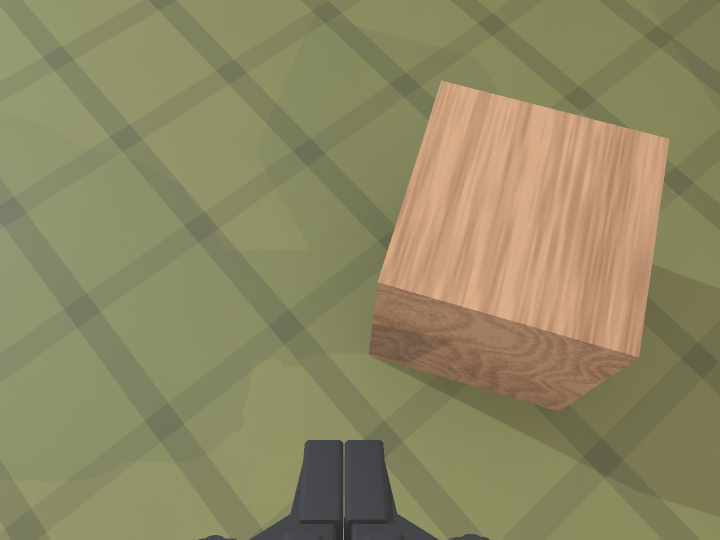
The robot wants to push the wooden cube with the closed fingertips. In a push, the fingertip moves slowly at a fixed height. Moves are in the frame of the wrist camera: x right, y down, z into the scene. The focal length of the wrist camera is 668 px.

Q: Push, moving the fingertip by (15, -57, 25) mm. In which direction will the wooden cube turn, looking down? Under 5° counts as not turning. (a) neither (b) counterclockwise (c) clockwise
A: c

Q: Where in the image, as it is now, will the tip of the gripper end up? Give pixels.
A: (404, 213)

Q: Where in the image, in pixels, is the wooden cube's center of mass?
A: (504, 257)

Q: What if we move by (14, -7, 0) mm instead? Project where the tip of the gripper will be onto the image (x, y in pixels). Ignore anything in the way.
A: (411, 441)

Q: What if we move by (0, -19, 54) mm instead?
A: (348, 351)
